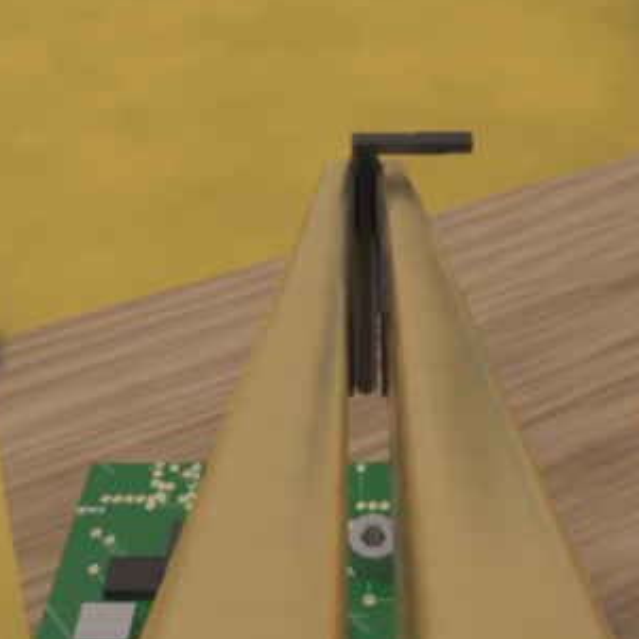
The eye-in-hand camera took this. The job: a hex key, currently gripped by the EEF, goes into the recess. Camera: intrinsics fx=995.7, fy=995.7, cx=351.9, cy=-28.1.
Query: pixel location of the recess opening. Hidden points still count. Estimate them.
[373, 535]
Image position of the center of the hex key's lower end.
[366, 387]
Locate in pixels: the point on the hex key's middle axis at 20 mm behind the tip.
[365, 280]
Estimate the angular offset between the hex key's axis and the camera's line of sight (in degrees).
47.4°
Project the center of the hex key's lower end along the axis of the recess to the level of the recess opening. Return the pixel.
[366, 524]
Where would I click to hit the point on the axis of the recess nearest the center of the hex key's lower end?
[372, 398]
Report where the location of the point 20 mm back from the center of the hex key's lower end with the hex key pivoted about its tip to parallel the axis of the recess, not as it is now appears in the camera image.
[365, 280]
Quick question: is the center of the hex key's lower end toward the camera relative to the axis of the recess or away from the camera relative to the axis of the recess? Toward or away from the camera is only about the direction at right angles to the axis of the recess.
Away
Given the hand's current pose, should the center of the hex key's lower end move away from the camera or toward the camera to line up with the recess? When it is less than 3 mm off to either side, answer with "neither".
neither
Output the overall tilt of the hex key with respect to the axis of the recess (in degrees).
0.0°
